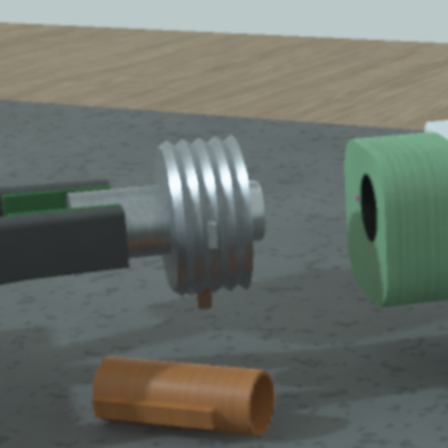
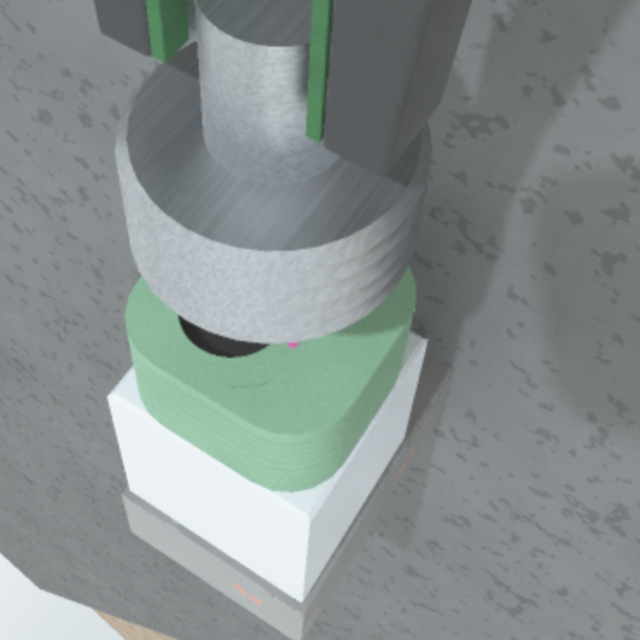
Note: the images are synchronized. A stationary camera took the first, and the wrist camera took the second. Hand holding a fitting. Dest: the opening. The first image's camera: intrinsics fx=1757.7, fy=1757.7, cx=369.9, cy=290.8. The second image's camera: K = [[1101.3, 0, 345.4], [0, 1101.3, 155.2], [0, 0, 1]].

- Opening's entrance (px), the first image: (368, 207)
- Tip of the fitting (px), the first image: (259, 210)
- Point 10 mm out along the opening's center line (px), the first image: (333, 211)
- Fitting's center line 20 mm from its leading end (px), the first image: (187, 217)
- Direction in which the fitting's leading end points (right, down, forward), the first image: [0.97, -0.11, 0.23]
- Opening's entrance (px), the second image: (233, 308)
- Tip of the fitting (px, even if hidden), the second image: (273, 237)
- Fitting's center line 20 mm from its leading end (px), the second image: (275, 156)
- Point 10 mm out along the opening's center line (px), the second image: (232, 278)
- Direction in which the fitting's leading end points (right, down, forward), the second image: [-0.06, 0.62, 0.78]
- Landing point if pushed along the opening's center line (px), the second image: (272, 332)
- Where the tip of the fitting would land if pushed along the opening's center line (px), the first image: (361, 200)

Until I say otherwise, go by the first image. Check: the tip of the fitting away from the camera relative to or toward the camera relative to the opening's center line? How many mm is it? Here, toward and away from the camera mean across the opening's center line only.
8 mm away

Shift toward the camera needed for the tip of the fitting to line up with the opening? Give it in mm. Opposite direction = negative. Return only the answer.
8

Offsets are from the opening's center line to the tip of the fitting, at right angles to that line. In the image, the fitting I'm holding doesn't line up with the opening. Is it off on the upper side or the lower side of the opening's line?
upper

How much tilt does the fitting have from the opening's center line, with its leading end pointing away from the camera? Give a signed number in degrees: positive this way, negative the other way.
0
